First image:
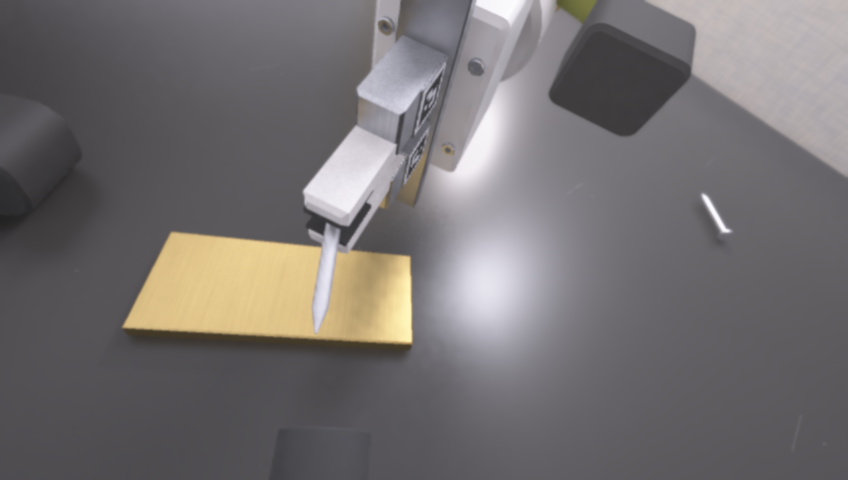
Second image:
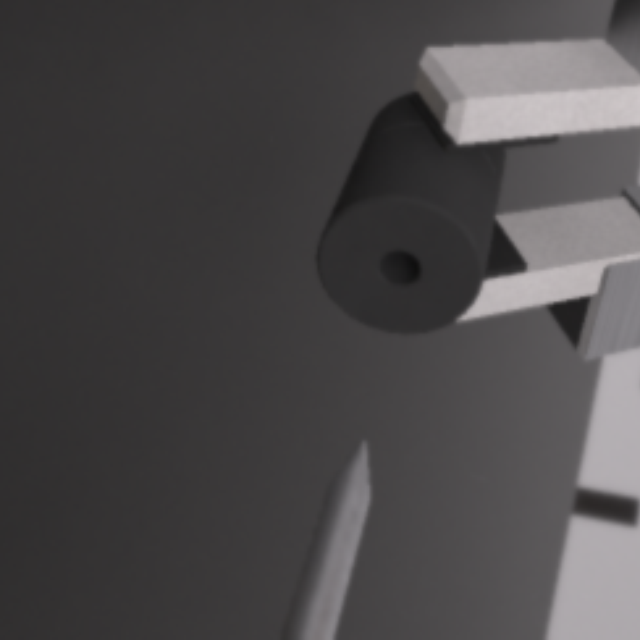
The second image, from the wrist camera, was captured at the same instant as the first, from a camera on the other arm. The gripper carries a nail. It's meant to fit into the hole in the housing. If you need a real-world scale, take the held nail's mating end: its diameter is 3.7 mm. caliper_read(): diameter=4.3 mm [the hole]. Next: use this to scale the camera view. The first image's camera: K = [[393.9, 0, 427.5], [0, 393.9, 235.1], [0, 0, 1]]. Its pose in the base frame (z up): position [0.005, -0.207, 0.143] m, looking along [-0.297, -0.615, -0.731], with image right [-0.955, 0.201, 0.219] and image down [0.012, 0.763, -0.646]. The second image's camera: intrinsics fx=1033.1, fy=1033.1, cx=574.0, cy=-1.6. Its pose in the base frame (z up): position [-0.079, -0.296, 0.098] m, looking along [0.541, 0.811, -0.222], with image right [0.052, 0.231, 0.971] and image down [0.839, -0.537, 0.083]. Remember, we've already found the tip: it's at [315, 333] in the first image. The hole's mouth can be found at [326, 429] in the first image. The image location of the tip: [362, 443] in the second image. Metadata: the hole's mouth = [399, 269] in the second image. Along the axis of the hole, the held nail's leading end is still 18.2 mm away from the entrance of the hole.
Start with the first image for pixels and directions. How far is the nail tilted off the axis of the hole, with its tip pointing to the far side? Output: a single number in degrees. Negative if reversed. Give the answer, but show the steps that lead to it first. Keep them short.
Tip at [315, 333]
20 mm back along its center line: [329, 250]
If it were straight, that would be at [329, 250]
The difference has a component of 0.0 px to the far side
At about 1.89 px/mm, that's 0.0 / 1.89 = 0.0 mm
Its tail end leans asin(0.0 / 20) = 0° that way
Final answer: 0
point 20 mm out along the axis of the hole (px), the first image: [339, 327]
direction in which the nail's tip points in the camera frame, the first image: [-0.02, 0.87, -0.50]
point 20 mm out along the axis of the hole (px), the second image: [354, 416]
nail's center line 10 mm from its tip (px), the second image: [334, 541]
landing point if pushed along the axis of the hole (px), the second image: [402, 307]
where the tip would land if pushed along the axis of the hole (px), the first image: [300, 428]
